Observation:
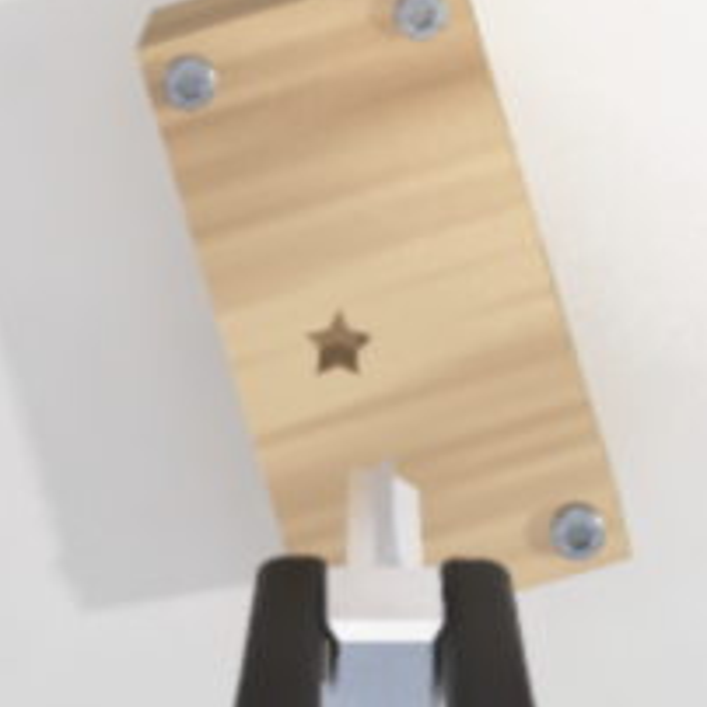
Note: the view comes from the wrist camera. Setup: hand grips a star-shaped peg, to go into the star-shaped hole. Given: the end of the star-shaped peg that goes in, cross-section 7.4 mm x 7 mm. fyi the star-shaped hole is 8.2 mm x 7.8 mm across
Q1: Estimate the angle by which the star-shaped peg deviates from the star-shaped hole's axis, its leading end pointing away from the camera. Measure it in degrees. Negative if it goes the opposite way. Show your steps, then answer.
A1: Leading end at [378, 486]
20 mm back along its center line: [382, 619]
If it were straight, that would be at [378, 611]
The difference has a component of 7.5 px farther from the camera
At about 11.2 px/mm, that's 7.5 / 11.2 = 0.7 mm
Its rear end leans asin(0.7 / 20) = 2° that way, so its leading end points closer to the camera
=> -2

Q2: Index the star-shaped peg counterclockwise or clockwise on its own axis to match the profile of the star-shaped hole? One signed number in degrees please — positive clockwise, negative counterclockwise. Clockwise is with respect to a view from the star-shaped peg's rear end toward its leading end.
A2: -18

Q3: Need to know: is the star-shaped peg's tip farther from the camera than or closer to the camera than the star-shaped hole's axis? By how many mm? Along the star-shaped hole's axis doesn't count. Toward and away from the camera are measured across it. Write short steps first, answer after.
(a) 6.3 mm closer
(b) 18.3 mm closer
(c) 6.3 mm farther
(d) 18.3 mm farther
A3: Leading end at [378, 486], star-shaped hole at [337, 347]
Gap along the axis ≈ 41.9 mm
Pushed straight in, it lands at [378, 296]
Its miss has a component of 51.5 px closer to the camera
Scale that way ≈ 8.15 px/mm
Offset = 51.5 / 8.15 = 6.3 mm
=> a
